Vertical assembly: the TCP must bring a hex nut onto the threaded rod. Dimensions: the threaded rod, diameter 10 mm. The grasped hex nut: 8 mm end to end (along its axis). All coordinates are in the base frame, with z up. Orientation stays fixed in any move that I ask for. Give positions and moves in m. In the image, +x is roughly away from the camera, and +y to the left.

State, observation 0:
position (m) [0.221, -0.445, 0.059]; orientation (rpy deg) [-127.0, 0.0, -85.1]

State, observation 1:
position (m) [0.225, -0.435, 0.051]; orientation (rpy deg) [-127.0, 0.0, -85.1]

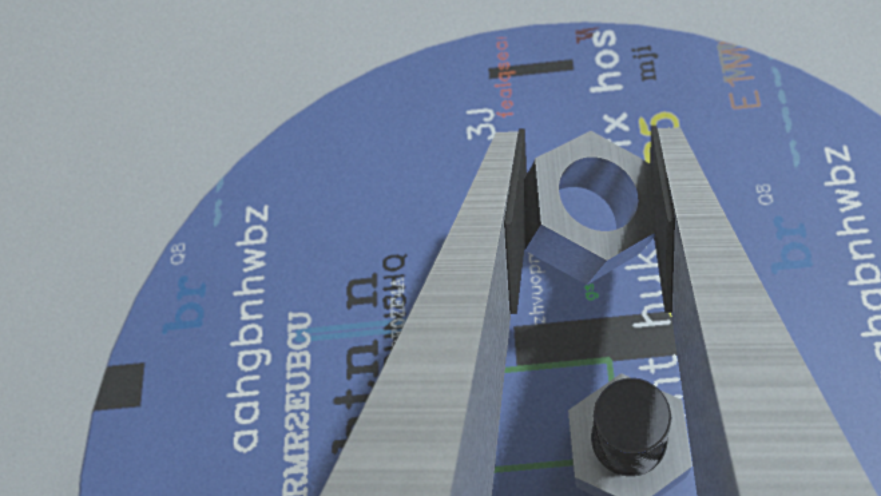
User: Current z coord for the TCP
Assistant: 0.051 m

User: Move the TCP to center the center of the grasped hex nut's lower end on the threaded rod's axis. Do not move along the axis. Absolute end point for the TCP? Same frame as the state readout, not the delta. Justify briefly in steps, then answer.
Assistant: Now at [0.225, -0.435, 0.051]
Move by [-0.025, -0.009, 0.000]
x: 0.225 - 0.025 = 0.200
y: -0.435 - 0.009 = -0.444
z: 0.051 + 0.000 = 0.051
Answer: [0.200, -0.444, 0.051]

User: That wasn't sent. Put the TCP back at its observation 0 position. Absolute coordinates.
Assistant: [0.221, -0.445, 0.059]
